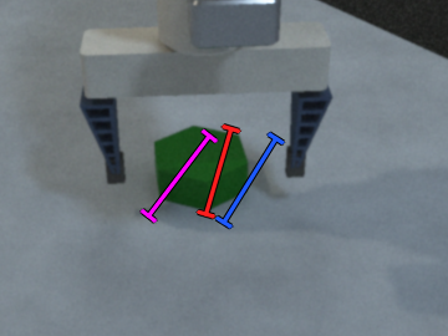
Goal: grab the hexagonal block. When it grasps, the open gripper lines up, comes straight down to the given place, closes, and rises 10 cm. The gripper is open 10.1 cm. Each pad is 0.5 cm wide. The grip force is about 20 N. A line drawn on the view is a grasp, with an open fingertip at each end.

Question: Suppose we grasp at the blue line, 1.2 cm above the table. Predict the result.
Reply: A finger catches its edge, and pushes it aside.
